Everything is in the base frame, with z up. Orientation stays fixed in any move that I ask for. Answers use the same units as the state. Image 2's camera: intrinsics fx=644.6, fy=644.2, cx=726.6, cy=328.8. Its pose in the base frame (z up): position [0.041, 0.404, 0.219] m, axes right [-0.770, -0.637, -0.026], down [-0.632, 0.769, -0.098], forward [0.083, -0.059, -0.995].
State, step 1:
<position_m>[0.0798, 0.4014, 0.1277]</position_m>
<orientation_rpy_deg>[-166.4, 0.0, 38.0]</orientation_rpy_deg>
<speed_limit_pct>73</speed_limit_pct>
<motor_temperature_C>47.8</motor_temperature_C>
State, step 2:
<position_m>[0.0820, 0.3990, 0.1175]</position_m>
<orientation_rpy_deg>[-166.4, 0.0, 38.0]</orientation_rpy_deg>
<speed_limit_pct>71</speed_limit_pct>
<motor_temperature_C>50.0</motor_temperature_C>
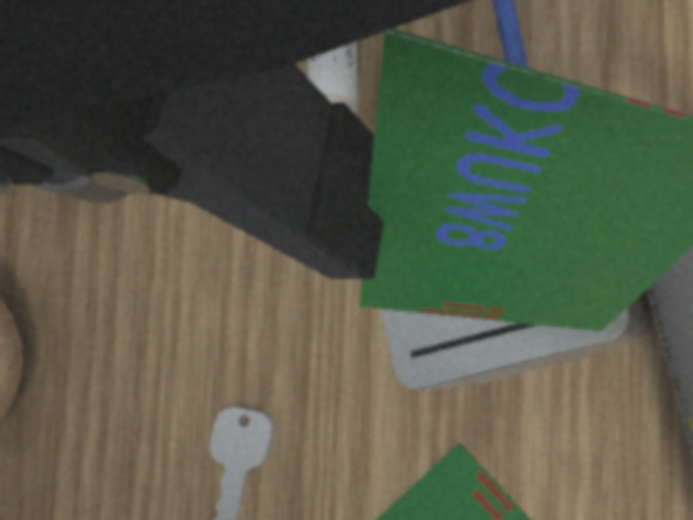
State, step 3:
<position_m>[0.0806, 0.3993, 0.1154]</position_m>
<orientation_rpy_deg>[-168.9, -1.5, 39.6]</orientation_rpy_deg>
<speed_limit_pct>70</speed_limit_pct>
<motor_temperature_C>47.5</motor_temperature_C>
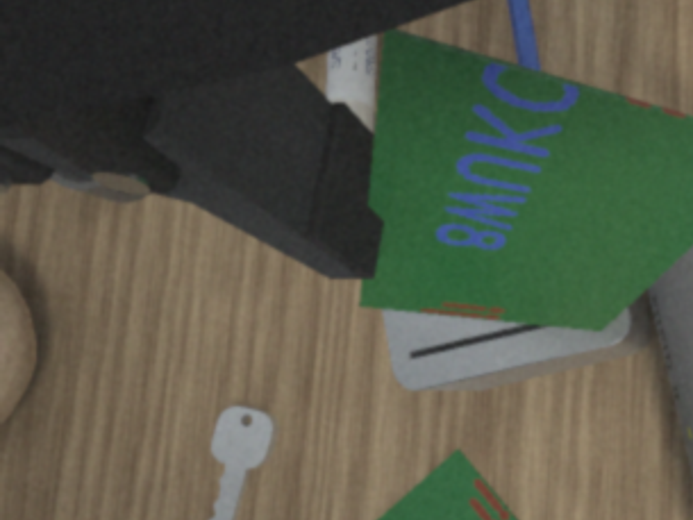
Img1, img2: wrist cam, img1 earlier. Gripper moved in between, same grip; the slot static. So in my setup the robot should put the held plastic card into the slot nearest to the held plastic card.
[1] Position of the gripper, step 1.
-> [0.0798, 0.4014, 0.1277]

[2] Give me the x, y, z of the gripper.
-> [0.0806, 0.3993, 0.1154]

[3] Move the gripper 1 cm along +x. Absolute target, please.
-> [0.0906, 0.3993, 0.1154]
